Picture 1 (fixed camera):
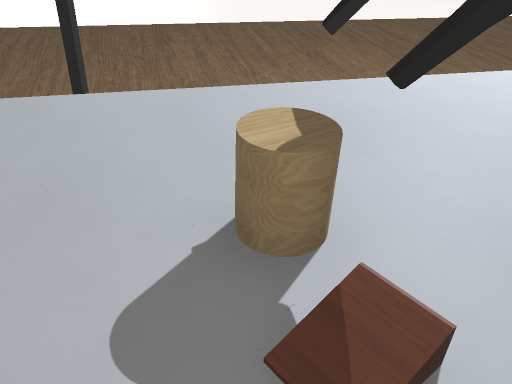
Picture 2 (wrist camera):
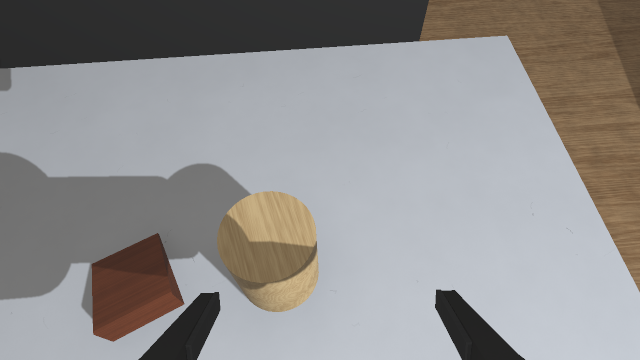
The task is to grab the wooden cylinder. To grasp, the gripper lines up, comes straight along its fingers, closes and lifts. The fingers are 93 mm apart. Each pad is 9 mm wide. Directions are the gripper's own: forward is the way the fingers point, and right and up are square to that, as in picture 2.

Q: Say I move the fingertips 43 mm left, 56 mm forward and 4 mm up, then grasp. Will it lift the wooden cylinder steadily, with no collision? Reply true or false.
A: true

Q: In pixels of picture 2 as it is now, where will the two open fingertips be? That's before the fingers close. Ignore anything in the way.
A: (170, 244) and (332, 242)

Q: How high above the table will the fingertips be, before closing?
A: 57 mm

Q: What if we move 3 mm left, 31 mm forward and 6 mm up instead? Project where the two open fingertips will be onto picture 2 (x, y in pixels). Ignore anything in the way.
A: (229, 257) and (413, 255)

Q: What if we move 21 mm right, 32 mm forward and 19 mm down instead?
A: (279, 299) and (456, 297)

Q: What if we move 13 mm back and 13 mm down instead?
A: (213, 346) and (443, 343)

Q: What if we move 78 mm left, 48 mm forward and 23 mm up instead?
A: (97, 216) and (268, 214)
